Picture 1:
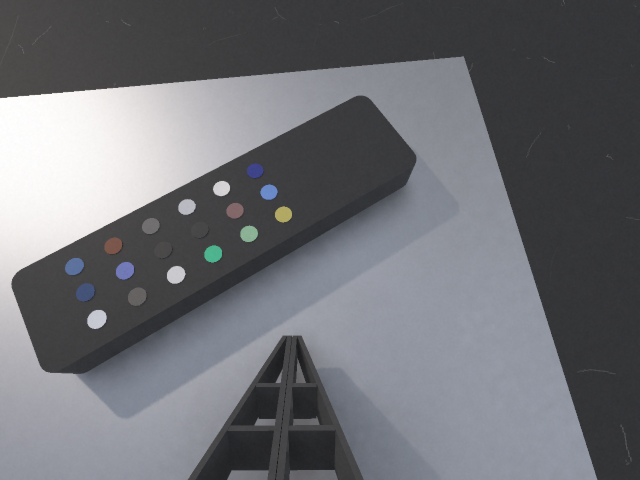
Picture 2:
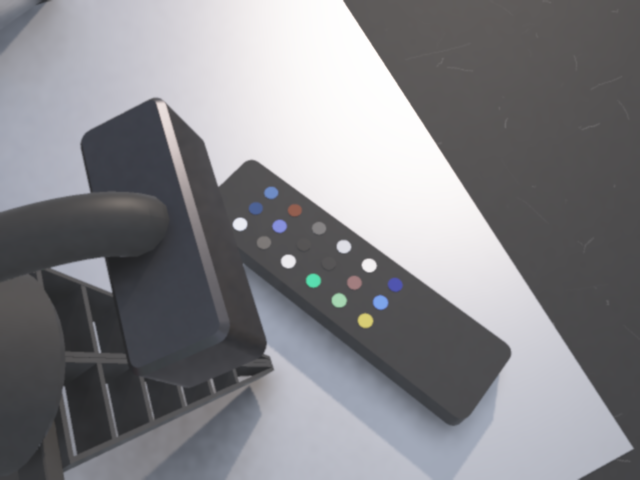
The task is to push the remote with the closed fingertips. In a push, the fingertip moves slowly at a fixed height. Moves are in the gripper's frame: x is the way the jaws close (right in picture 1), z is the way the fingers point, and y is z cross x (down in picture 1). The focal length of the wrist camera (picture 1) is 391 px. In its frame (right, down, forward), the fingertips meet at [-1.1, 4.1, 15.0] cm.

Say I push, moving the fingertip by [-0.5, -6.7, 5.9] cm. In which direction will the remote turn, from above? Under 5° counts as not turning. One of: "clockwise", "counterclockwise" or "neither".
counterclockwise

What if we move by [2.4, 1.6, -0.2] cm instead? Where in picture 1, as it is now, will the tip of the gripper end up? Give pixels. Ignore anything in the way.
[353, 383]

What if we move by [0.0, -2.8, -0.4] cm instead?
[289, 287]

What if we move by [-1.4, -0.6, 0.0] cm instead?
[255, 333]

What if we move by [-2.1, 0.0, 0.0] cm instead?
[238, 346]

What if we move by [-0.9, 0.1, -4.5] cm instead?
[252, 446]
